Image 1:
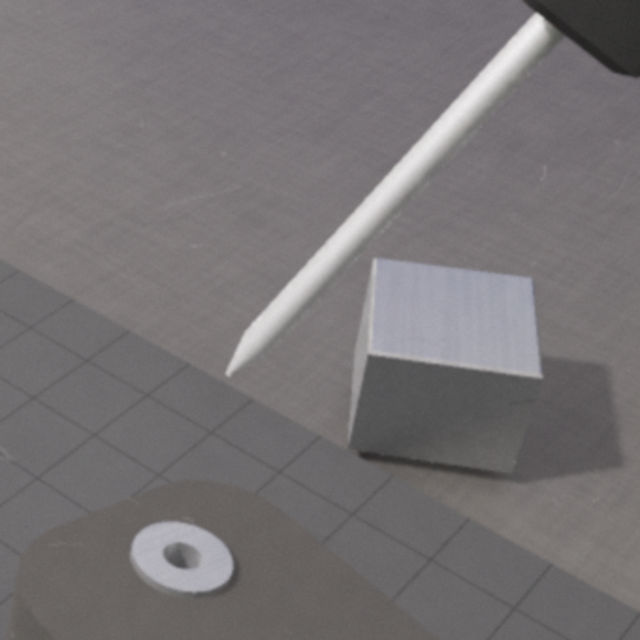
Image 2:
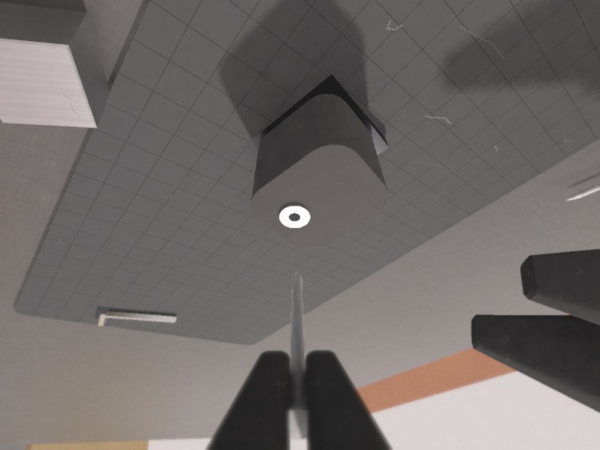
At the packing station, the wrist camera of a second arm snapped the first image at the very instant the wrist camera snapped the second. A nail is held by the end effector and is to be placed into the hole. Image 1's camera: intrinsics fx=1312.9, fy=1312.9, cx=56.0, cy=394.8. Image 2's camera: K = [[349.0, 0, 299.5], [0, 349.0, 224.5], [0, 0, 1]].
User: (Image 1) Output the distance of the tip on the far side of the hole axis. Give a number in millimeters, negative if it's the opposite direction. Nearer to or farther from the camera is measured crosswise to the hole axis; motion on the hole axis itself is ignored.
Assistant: -0.9

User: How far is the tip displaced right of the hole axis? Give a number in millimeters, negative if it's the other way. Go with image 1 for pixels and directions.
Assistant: -0.4

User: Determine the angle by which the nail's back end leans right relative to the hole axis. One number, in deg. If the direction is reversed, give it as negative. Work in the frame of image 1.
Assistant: 24.9

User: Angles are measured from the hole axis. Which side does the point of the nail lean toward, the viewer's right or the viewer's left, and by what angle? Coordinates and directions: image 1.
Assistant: The viewer's left, 24.9°
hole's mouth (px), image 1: [182, 555]
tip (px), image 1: [227, 375]
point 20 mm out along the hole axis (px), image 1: [218, 424]
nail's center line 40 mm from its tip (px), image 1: [490, 89]
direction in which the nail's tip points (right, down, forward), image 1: [-0.56, 0.67, 0.49]
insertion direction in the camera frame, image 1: [-0.15, 0.81, 0.56]
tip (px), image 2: [297, 272]
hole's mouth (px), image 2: [294, 217]
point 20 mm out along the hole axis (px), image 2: [294, 255]
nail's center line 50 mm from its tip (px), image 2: [297, 377]
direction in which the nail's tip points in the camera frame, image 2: [-0.01, -0.34, 0.94]
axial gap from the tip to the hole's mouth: 27.3 mm
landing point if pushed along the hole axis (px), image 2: [296, 218]
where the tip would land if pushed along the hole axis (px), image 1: [177, 559]

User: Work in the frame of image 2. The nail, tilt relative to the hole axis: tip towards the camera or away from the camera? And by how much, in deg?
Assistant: away, 25.5°
